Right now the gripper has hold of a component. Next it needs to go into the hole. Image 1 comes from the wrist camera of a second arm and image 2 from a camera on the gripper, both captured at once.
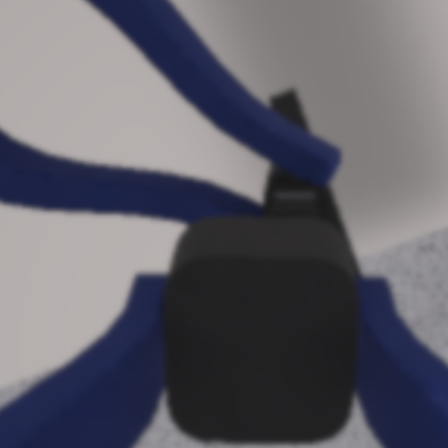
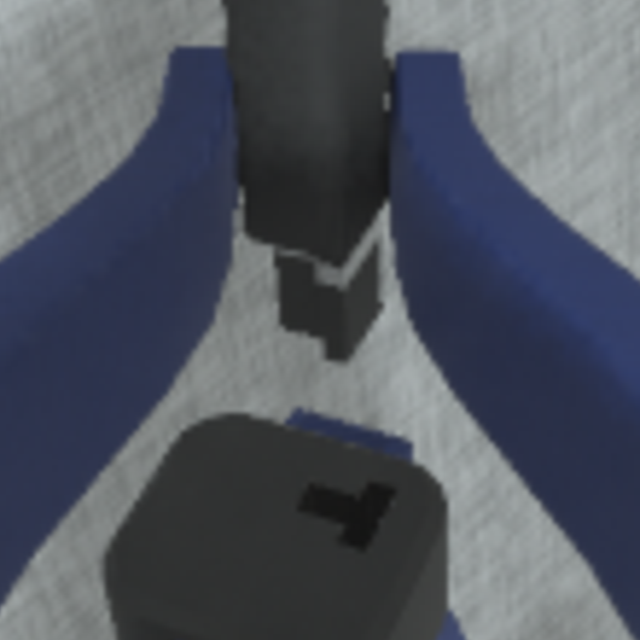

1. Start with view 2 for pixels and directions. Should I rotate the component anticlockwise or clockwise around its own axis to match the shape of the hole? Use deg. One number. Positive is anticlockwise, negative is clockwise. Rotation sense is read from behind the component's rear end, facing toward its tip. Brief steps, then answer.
Across its tip, its midline runs from (289, 319) to (363, 339)
Matched to the hole, that would run from (288, 319) to (364, 338)
So it's rolled about 2° clockwise
=> 2

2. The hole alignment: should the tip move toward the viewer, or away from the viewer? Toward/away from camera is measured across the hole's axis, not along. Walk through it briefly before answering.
View 2: tip at (326, 329), hole at (341, 506)
View 1: tip at (293, 230), hole at (291, 273)
Let g be the gap along the axis, d the offset away from view 2's camera, and s the offset to the right in view 2
s ≈ -0.6 mm
In view 2 it looks 20.1 mm out along the axis: 0.63 g + 0.78 d = 20.1
In view 1 it looks 9.8 mm out along the axis: 0.37 g - 0.46 d + 0.81 s = 9.8
Solving: g = 29.9 mm, d = 1.7 mm
=> Toward

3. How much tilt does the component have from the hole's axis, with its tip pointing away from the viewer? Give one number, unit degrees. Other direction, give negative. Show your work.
If it were straight, the component would be seen about 45° from end-on
It's seen about 48° from end-on
Its rear end leans 48 - 45 = 3° away from the viewer, so its tip points toward the viewer
=> -3
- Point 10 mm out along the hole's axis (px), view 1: (290, 256)
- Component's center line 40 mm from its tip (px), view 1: (297, 186)
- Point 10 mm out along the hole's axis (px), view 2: (338, 454)
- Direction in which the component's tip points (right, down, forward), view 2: [0.03, 0.80, 0.60]
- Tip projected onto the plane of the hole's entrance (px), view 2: (336, 497)
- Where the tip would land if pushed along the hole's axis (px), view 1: (296, 279)
